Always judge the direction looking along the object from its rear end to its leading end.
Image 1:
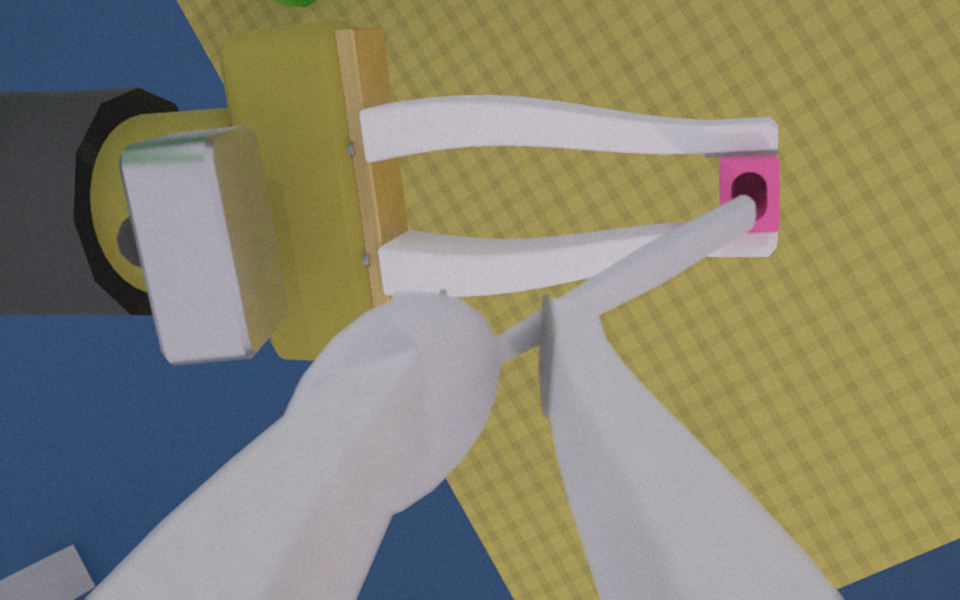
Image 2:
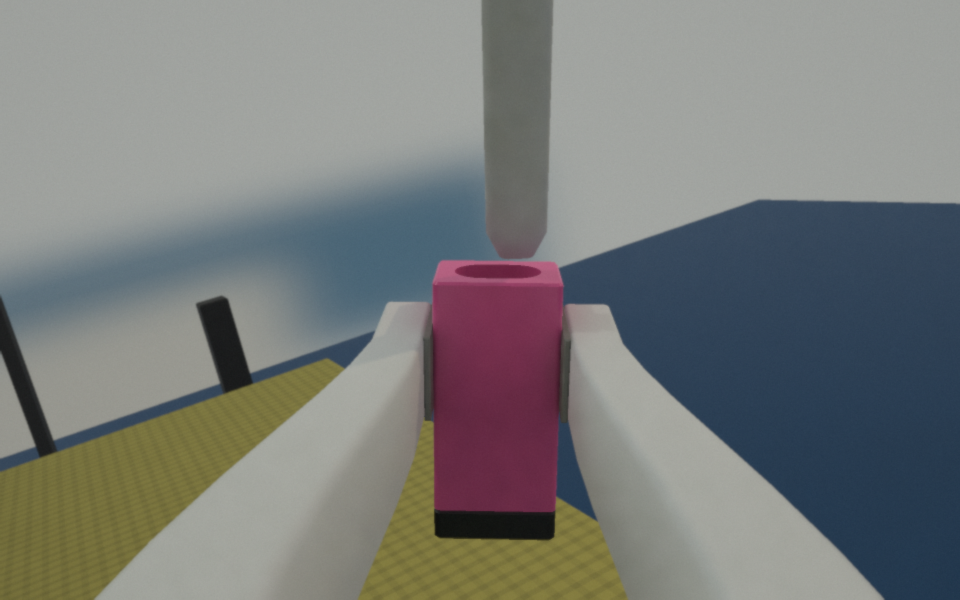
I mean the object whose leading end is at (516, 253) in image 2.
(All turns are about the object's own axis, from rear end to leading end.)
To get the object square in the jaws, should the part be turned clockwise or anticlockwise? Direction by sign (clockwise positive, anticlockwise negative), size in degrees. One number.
12.4
